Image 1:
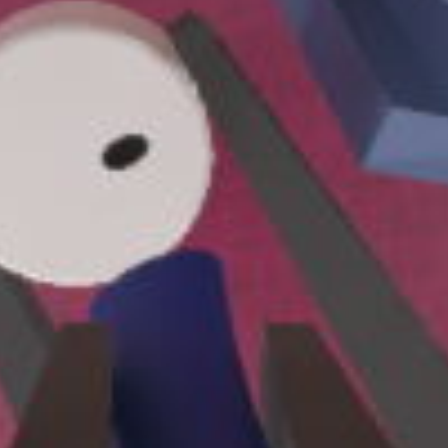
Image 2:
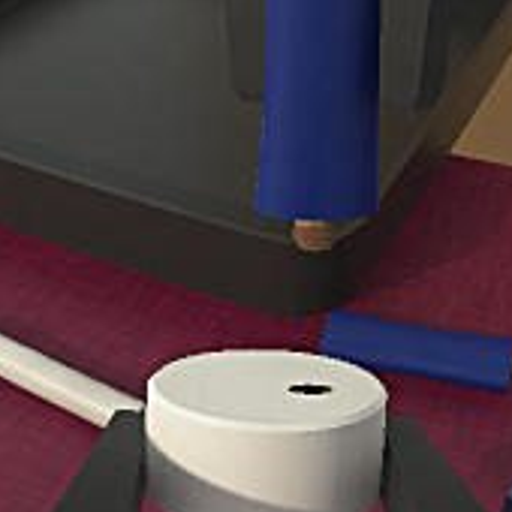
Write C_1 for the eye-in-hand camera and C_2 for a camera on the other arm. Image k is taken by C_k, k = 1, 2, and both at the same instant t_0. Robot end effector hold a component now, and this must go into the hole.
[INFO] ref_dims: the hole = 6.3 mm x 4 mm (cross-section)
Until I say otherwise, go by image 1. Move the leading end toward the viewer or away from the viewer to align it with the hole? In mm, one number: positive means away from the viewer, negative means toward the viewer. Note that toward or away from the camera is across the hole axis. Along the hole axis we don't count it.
-7.0
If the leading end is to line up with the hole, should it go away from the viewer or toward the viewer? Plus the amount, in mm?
7.0 mm toward
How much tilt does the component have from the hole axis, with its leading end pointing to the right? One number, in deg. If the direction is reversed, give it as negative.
-5
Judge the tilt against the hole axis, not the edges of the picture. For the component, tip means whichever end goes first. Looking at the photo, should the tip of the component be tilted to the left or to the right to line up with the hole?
To the right.
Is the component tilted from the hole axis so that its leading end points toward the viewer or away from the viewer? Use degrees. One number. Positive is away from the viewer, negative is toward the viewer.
-12
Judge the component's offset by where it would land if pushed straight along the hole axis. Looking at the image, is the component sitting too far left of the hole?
No
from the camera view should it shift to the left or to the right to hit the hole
to the left
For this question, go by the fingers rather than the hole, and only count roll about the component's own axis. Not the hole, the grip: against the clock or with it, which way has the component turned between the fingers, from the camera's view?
against
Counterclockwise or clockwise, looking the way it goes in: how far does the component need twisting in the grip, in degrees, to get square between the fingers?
clockwise, 31 degrees
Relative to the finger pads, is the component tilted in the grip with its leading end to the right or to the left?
left
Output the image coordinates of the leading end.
[149, 268]
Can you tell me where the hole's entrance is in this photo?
[125, 152]
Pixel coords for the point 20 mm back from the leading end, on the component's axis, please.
[171, 372]
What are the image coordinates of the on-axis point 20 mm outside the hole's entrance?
[126, 203]
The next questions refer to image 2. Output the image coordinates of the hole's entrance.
[310, 389]
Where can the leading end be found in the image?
[315, 246]
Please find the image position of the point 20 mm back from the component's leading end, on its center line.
[322, 97]
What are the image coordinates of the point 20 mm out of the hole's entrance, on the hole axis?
[317, 249]
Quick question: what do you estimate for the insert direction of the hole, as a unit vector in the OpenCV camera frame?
[-0.03, 1.00, -0.02]
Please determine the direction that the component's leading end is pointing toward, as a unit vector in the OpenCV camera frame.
[-0.02, 0.98, 0.20]
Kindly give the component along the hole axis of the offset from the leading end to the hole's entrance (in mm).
21.9
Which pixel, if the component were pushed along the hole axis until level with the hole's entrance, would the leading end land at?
[306, 407]
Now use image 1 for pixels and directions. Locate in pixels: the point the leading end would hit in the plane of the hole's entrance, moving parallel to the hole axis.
[146, 205]
